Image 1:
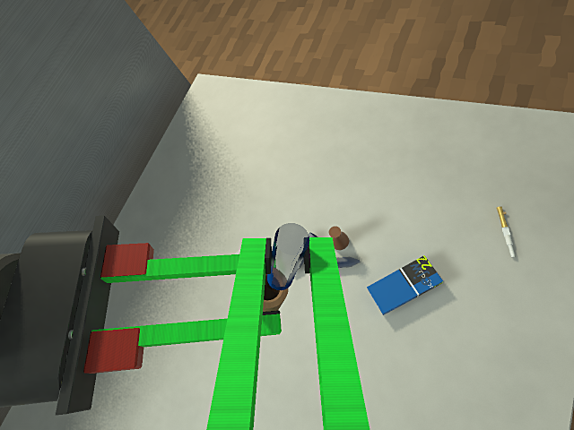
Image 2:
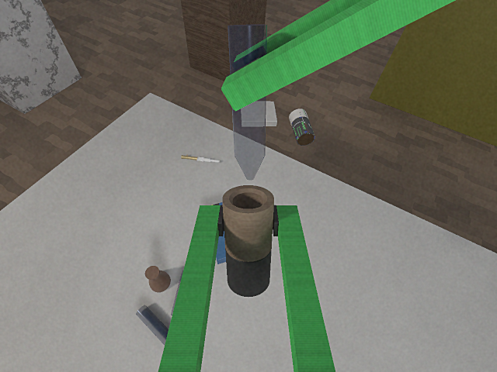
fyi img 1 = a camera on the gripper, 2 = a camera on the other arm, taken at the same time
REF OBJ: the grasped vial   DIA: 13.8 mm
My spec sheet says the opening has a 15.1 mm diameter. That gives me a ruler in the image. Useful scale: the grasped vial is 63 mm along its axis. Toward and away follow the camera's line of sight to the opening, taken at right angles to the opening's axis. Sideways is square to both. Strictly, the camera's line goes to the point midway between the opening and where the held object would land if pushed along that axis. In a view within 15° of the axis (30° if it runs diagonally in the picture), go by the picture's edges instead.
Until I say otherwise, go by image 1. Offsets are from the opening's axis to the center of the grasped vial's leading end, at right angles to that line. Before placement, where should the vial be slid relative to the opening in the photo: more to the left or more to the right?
It should be slid more to the left.
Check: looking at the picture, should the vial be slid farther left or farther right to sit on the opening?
Farther left
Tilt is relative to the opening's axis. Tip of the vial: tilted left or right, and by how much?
Right by 2°
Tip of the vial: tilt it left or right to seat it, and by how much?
Left by 2°
